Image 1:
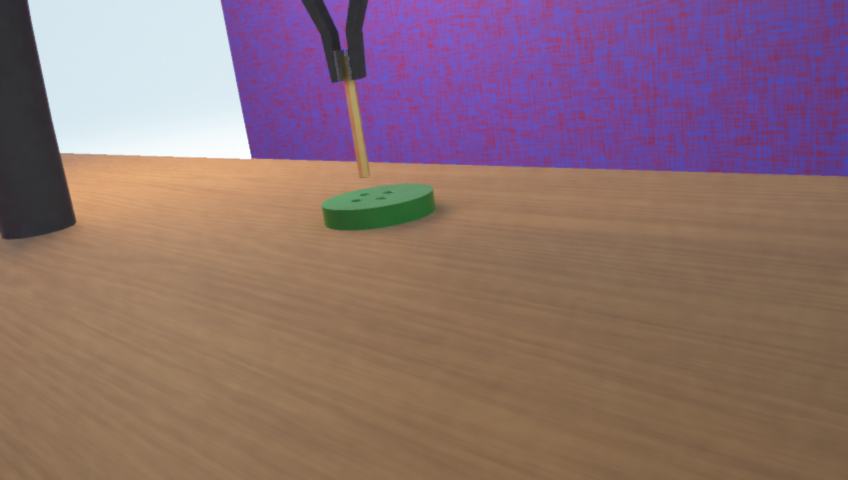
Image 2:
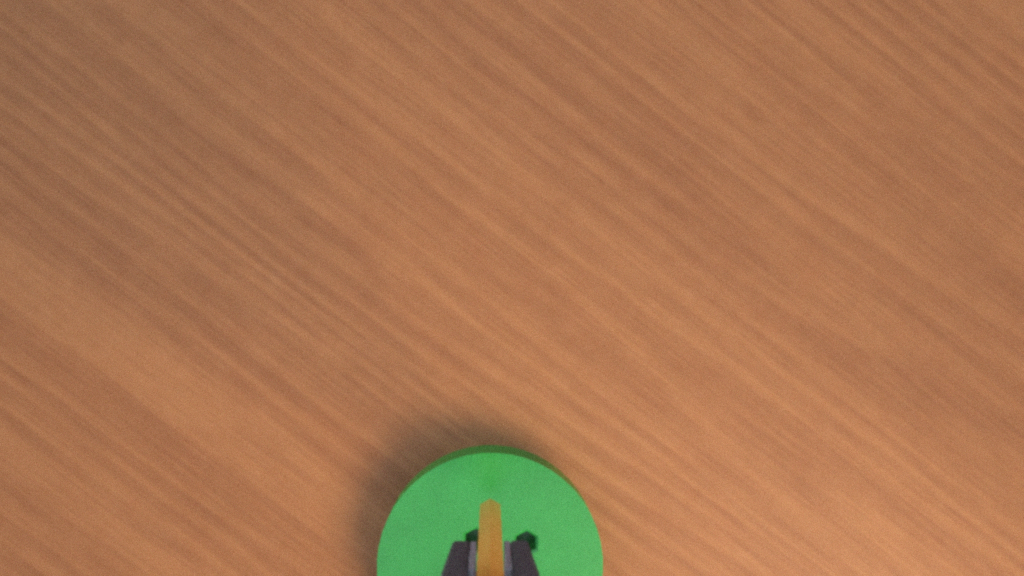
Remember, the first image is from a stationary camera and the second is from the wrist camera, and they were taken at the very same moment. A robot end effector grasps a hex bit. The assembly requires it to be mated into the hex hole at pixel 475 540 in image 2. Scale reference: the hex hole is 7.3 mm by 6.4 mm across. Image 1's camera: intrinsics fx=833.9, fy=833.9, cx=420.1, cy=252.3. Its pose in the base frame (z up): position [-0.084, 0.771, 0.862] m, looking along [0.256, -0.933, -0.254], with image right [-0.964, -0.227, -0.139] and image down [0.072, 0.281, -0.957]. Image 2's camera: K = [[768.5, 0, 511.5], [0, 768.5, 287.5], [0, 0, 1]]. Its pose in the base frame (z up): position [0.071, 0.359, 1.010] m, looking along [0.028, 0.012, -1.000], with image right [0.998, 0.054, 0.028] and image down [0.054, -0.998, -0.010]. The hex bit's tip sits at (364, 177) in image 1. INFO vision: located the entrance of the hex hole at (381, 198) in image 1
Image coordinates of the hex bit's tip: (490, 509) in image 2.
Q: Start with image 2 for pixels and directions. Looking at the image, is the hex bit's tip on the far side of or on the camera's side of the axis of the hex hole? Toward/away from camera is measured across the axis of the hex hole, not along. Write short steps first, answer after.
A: Image 2: tip at (490, 509), hex hole at (475, 540)
Image 1: tip at (364, 177), hex hole at (381, 198)
Let g be the gap along the axis, d the offset away from image 2's camera, and s the offset to the right in image 2
s ≈ 4.3 mm
In image 2 it looks -8.9 mm out along the axis: 0.3 g + 0.95 d - 0.03 s = -8.9
In image 1 it looks 14.0 mm out along the axis: 0.98 g + 0.18 d + 0.05 s = 14.0
Solving: g = 16.7 mm, d = -14.5 mm
=> camera's side
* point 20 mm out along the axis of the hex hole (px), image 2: (473, 562)
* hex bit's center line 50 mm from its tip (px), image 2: (490, 570)
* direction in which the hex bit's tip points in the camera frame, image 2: [-0.03, 0.01, 1.00]
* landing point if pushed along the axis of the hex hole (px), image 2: (490, 495)
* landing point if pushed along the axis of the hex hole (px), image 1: (369, 203)
